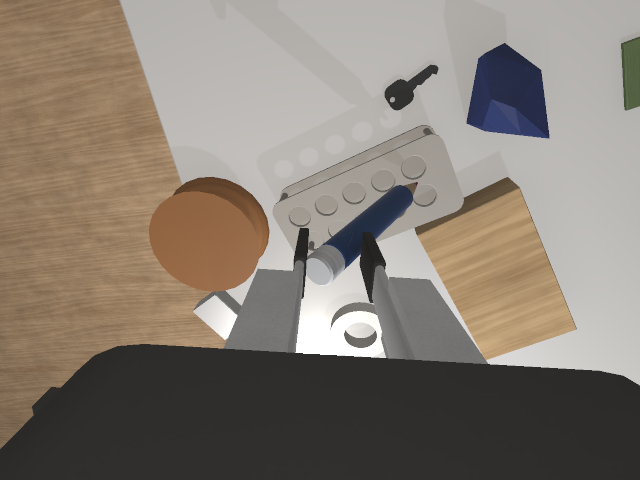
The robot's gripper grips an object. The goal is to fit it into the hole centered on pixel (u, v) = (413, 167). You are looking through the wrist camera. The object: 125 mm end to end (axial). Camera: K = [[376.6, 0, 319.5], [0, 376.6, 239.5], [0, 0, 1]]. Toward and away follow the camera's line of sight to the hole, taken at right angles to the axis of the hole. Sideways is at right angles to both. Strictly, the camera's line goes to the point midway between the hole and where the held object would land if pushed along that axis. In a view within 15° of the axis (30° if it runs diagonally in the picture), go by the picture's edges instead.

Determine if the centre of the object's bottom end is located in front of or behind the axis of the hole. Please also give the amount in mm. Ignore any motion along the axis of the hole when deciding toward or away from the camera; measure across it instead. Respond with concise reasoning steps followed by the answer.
Leading end at (416, 183), hole at (413, 167)
Gap along the axis ≈ 8.2 mm
Pushed straight in, it lands at (415, 179)
Its miss has a component of 11.3 px away from the viewer
Scale that way ≈ 1.36 px/mm
Offset = 11.3 / 1.36 = 8.3 mm
So: behind, 8.3 mm
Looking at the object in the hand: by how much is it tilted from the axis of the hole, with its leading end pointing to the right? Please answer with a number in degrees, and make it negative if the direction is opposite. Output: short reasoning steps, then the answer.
Leading end at (416, 183)
50 mm back along its center line: (386, 210)
If it were straight, that would be at (429, 211)
The difference has a component of 38.5 px to the left
At about 1.78 px/mm, that's 38.5 / 1.78 = 21.6 mm
Its back end leans asin(21.6 / 50) = 26° that way, so its leading end points to the right
So: 26
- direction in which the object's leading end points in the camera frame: [0.54, -0.43, 0.72]
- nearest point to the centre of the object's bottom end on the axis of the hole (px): (415, 171)
